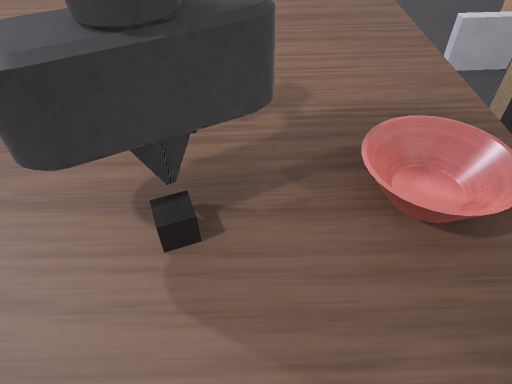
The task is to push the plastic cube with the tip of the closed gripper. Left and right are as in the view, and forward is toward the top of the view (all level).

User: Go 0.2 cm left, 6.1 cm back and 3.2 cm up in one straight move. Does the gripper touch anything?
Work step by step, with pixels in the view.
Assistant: Path of the gripper's tip: (170, 182) to (137, 216)
Height above the table: 1.6 cm to 4.8 cm
Nothing is in the way.
Answer: No.
